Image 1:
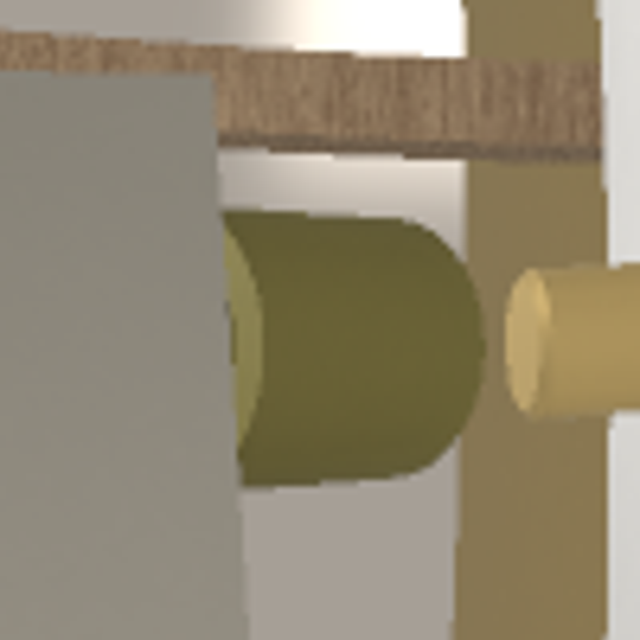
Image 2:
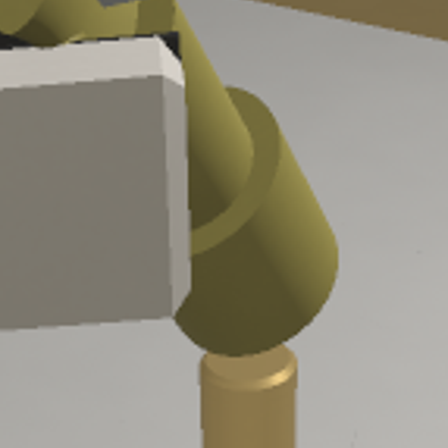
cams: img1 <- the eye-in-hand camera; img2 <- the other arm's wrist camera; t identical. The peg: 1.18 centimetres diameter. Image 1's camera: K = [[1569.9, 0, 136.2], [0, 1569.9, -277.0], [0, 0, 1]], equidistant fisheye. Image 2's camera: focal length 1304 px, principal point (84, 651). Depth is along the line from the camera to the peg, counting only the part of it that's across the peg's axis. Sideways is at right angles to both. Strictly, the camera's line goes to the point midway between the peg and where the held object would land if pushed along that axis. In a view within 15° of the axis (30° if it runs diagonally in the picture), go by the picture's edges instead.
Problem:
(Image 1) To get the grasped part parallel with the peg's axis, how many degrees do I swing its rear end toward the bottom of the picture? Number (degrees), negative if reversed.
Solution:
1
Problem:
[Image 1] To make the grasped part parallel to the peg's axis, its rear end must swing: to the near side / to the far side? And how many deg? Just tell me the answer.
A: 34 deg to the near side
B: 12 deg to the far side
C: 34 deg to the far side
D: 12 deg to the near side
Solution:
C
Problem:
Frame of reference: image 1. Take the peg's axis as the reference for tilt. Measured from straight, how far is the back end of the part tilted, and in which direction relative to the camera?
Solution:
34°, toward the camera
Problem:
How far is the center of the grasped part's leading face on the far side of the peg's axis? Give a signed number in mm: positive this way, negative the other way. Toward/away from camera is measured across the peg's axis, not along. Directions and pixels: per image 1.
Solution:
1
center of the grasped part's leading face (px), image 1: (389, 348)
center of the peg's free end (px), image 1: (522, 345)
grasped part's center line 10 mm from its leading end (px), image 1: (289, 349)
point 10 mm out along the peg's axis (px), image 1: (392, 352)
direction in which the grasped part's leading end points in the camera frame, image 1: [0.82, 0.24, 0.52]
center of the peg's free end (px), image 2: (247, 357)
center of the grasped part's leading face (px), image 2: (254, 278)
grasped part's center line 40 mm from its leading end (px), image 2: (103, 43)
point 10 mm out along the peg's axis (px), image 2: (247, 281)
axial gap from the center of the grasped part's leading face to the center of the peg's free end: 10 mm
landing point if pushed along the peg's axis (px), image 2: (254, 355)
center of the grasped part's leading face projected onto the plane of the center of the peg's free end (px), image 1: (519, 341)
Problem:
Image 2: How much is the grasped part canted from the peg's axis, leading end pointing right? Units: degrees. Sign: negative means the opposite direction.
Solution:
19
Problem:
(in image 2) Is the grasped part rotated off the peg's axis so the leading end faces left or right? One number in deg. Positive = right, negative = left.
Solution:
19
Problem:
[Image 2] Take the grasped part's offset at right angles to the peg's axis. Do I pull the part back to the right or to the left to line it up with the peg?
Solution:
left
